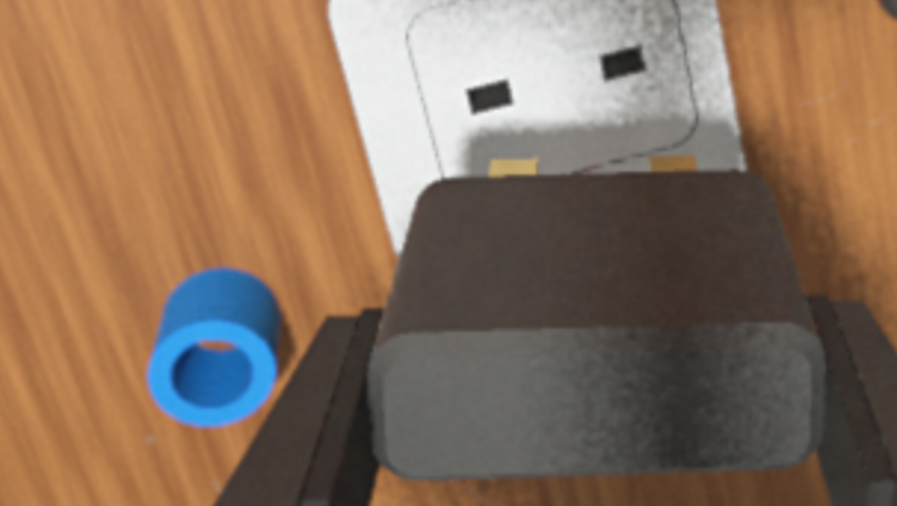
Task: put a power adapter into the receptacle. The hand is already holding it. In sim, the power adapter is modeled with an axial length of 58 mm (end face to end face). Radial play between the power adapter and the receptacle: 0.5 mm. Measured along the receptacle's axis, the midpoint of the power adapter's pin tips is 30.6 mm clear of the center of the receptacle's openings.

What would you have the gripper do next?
Swing the power adapter's back end 7 deg right and 7 deg to the far side, pivoting on its tip. Roll it 10 deg counterclockwise, as seen from its back end. Shift the power adapter 1.0 mm left. Then guide it straight in.
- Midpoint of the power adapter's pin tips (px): [593, 169]
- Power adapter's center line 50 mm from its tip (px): [597, 364]
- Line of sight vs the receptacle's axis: 25 deg
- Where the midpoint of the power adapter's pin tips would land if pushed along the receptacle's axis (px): [563, 80]
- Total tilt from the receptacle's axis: 10 deg
